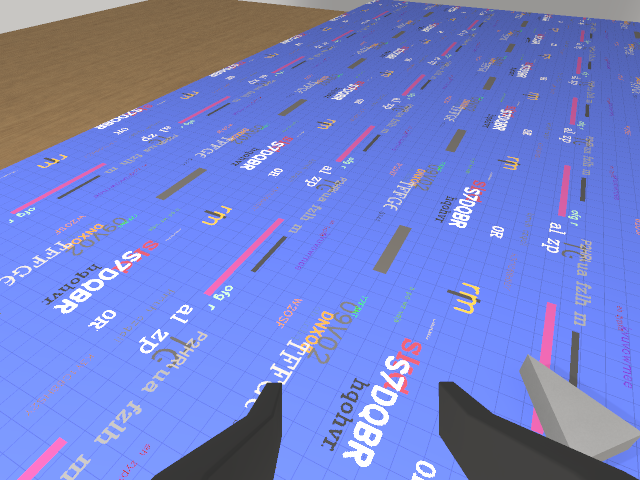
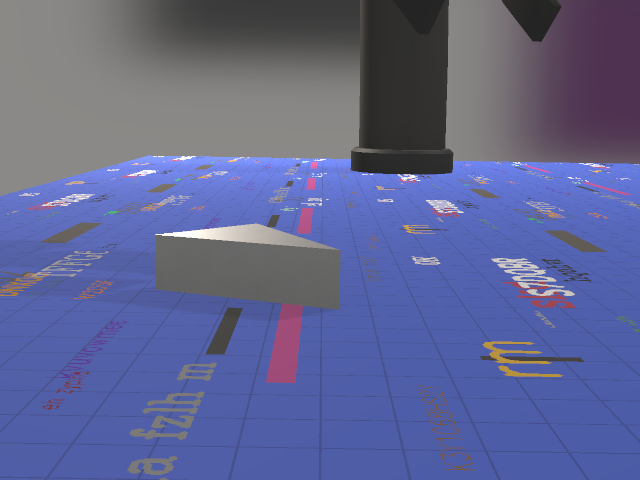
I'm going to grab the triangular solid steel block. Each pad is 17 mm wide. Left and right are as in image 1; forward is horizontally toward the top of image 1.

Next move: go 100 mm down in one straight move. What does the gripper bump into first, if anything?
The table
